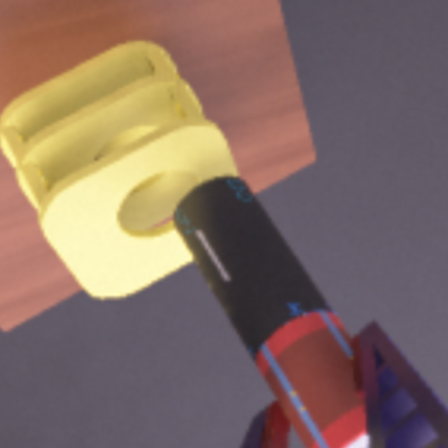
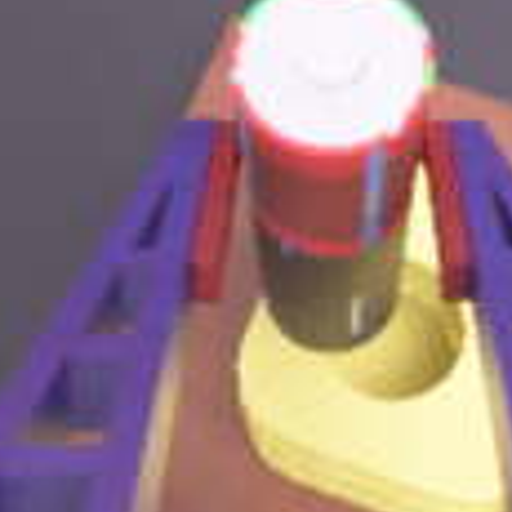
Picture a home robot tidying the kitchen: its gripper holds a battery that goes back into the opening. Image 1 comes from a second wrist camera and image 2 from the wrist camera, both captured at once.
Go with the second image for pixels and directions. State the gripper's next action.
Shift the battery 8.6 mm right and 3.0 mm toward the camera. Then slide it straight in.
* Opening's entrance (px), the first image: (161, 205)
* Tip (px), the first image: (211, 206)
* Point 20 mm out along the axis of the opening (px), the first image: (200, 271)
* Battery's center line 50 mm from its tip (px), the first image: (326, 387)
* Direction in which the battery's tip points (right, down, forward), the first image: [-0.49, -0.72, 0.49]
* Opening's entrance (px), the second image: (392, 326)
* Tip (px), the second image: (331, 286)
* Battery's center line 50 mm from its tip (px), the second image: (331, 130)
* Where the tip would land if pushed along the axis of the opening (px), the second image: (331, 300)
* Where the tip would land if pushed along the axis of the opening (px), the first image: (198, 186)
